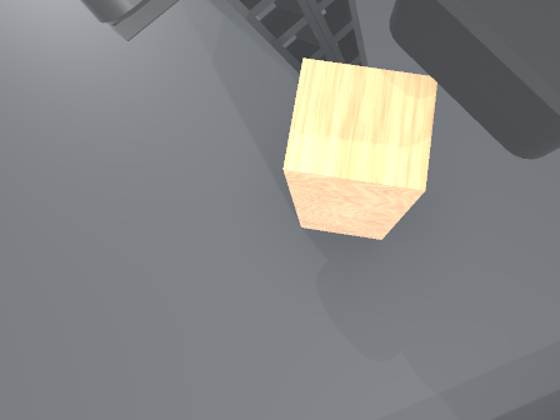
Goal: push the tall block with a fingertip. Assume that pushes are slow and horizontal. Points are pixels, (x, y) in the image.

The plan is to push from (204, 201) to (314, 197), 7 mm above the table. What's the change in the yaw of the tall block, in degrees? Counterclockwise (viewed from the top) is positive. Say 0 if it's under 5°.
0
